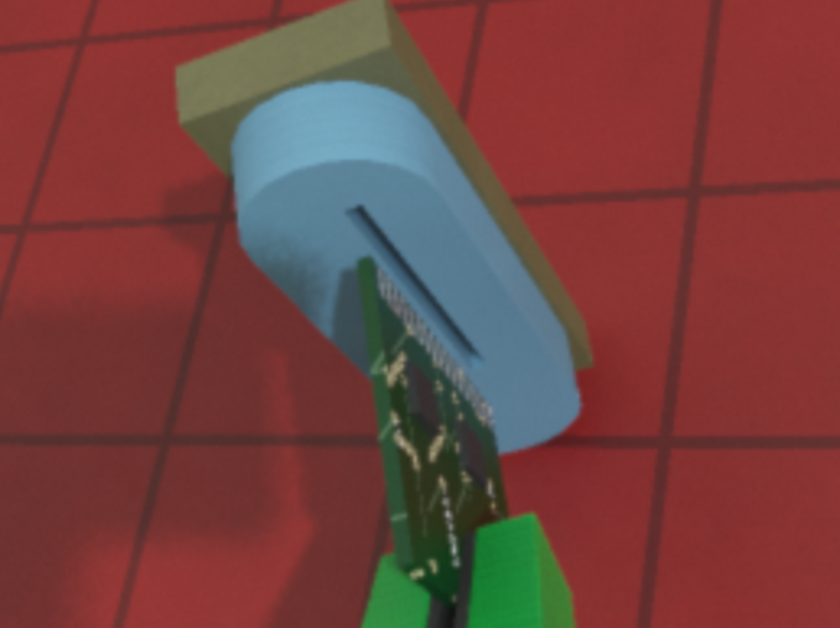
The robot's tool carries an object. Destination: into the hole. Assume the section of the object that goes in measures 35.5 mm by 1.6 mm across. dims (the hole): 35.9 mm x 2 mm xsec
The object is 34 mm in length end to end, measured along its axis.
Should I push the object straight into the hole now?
Yes. It's lined up and straight, so slide it straight in.
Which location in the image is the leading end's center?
(429, 339)
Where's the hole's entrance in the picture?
(422, 295)
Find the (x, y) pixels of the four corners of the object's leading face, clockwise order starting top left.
(355, 258), (370, 253), (490, 405), (477, 409)
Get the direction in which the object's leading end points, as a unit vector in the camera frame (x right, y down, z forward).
[-0.18, -0.88, 0.43]
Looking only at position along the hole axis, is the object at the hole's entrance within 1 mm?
No
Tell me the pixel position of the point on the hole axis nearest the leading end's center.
(429, 339)
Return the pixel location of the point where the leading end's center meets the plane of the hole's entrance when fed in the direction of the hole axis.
(422, 295)
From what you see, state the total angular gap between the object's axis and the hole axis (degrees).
0°
